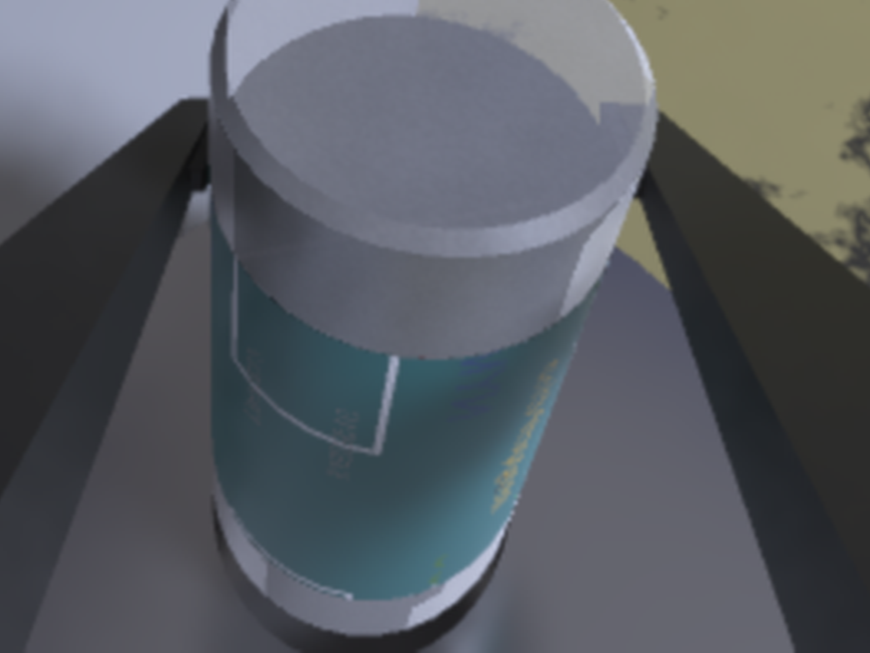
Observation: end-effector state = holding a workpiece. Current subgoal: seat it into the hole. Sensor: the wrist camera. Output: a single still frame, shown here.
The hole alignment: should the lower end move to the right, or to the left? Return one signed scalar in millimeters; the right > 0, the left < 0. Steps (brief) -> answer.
Lower end at (364, 453), hole at (363, 478)
Gap along the axis ≈ 12.2 mm
Pushed straight in, it lands at (363, 482)
Its miss has a component of 0.1 px to the left
Scale that way ≈ 4.9 px/mm
Offset = 0.1 / 4.9 = 0.0 mm
So: 0.0

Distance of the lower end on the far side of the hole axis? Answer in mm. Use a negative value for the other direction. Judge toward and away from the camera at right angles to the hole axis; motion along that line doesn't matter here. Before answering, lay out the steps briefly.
Lower end at (364, 453), hole at (363, 478)
Gap along the axis ≈ 12.2 mm
Pushed straight in, it lands at (363, 482)
Its miss has a component of 4.1 px nearer to the camera
Scale that way ≈ 5.4 px/mm
Offset = 4.1 / 5.4 = 0.8 mm
So: -0.8

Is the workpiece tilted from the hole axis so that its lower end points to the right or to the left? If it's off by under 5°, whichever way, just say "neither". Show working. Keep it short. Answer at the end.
Lower end at (364, 453)
50 mm back along its center line: (390, 309)
If it were straight, that would be at (373, 309)
The difference has a component of 16.7 px to the right
At about 5.98 px/mm, that's 16.7 / 5.98 = 2.8 mm
Its tail end leans asin(2.8 / 50) = 3° that way, so its lower end points to the left
So: neither

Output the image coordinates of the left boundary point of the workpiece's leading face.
(225, 442)

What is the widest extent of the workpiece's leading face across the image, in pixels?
305 px

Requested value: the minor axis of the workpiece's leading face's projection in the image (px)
278 px

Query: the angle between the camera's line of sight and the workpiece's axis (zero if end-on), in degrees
25°

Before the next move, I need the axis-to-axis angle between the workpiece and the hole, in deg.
3°
